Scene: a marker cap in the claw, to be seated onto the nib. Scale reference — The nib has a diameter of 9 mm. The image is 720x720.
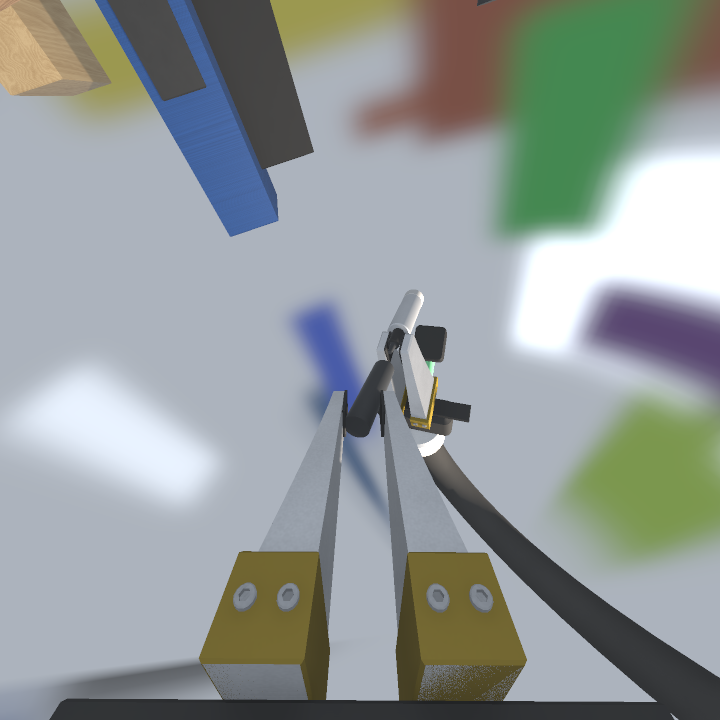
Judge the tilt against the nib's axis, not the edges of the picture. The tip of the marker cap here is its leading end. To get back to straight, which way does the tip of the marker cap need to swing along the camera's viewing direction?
Toward the camera
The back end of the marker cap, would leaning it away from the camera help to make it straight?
Yes
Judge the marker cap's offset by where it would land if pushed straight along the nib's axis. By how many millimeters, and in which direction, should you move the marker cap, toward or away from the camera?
3.0 mm toward the camera
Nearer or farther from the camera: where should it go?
nearer
